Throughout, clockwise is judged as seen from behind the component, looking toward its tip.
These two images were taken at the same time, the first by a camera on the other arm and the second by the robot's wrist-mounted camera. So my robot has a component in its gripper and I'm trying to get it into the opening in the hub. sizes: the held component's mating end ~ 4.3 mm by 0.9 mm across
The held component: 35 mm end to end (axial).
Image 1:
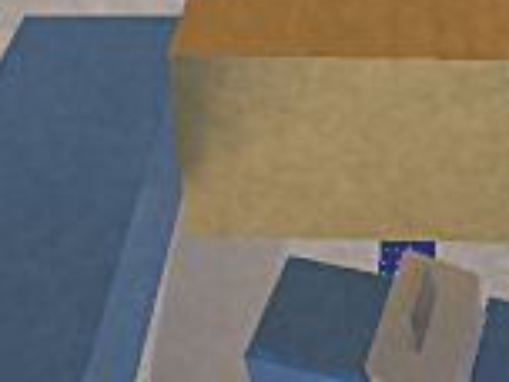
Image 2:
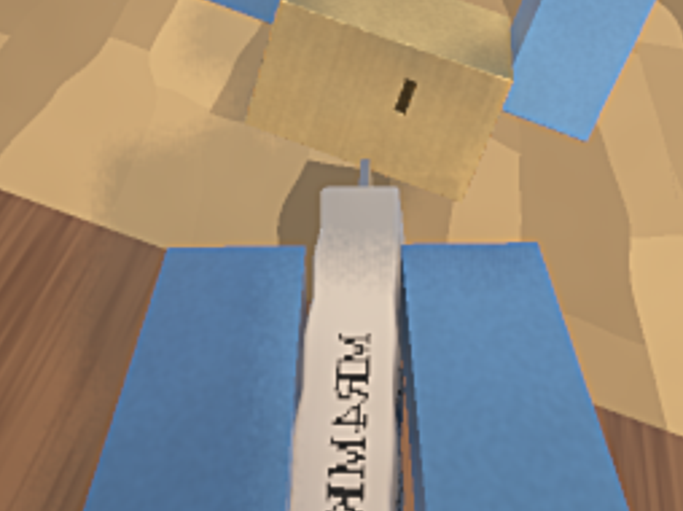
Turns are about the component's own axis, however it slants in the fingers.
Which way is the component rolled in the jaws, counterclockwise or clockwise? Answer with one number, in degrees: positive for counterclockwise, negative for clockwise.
+6
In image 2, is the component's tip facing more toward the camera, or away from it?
Away
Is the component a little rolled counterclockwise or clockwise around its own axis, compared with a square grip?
Counterclockwise
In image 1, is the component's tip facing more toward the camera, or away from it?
Toward
